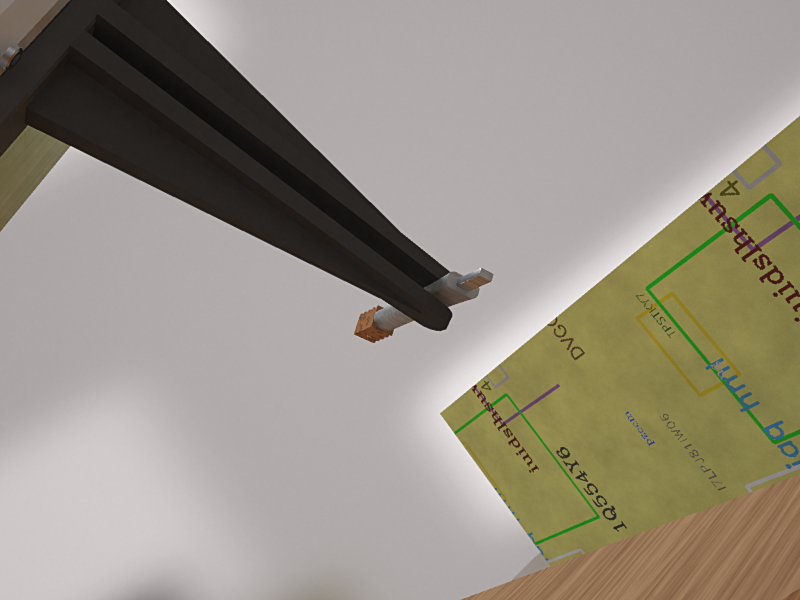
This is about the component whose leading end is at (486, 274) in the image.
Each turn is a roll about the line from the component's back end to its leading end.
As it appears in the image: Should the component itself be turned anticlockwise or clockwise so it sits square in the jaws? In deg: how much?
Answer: 9° clockwise
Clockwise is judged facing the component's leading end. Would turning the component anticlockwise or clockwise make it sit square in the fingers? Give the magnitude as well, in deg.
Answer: 9° clockwise
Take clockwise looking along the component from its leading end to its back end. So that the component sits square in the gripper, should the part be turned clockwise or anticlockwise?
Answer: clockwise
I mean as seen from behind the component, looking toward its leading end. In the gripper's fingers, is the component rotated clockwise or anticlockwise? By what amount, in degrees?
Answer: 9° clockwise
